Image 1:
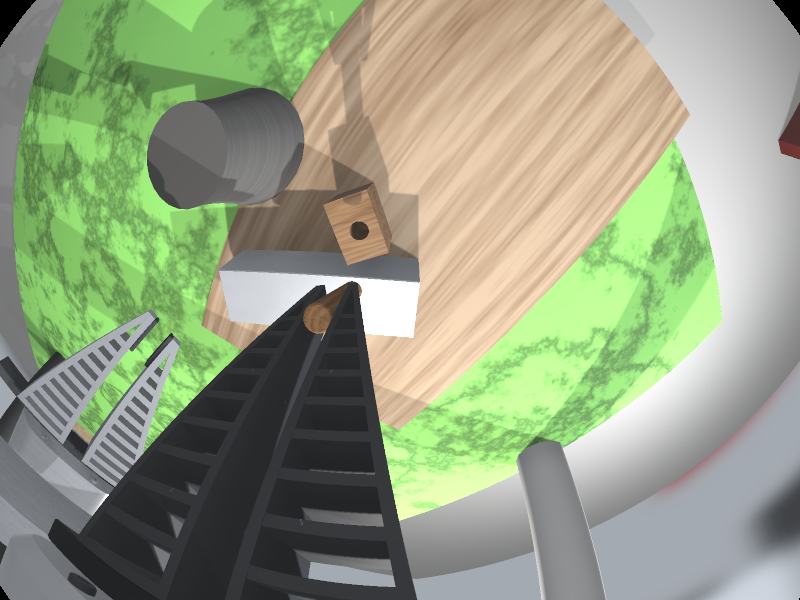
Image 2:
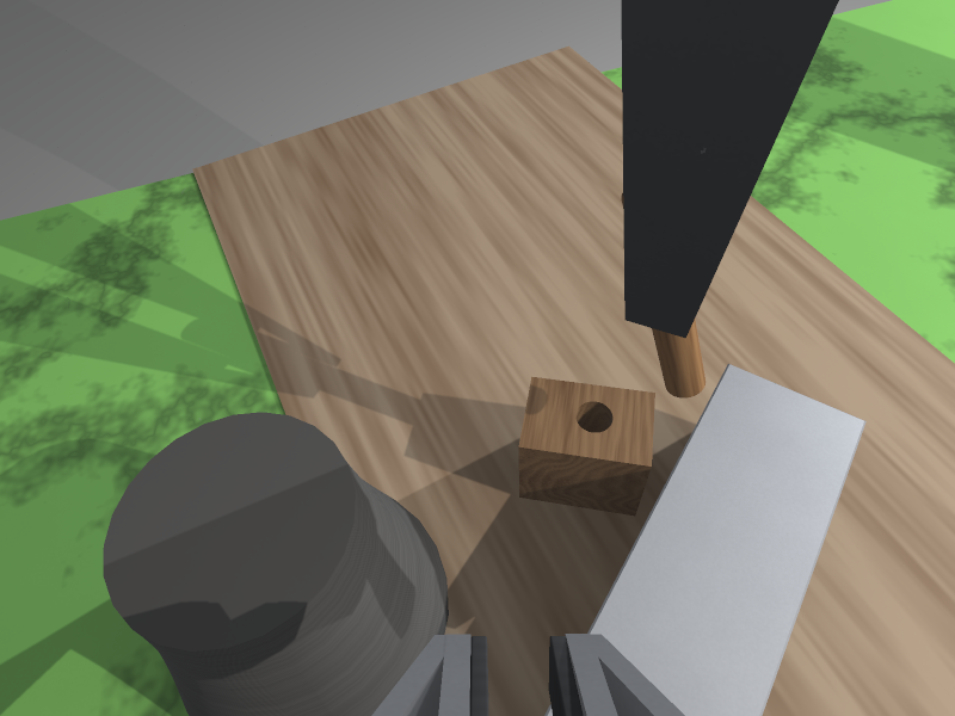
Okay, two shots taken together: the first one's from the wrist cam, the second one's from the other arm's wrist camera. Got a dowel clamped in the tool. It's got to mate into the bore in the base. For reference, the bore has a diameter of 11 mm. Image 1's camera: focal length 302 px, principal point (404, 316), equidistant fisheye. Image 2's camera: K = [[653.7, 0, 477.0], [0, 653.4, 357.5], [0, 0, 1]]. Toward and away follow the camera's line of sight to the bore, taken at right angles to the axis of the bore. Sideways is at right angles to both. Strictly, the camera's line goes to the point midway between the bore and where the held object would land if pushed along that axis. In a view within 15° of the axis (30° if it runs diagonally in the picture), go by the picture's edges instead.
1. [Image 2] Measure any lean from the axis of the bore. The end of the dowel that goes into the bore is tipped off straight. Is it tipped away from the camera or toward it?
toward

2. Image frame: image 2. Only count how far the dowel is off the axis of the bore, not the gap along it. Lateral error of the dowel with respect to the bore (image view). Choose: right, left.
Right

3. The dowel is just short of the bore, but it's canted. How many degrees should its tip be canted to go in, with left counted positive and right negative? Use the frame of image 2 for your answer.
+19°

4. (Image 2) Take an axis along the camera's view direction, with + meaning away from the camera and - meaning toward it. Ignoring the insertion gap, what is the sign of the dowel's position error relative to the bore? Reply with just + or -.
-

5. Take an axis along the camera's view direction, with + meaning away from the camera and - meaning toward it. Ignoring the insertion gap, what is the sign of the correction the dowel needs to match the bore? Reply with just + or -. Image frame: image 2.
+
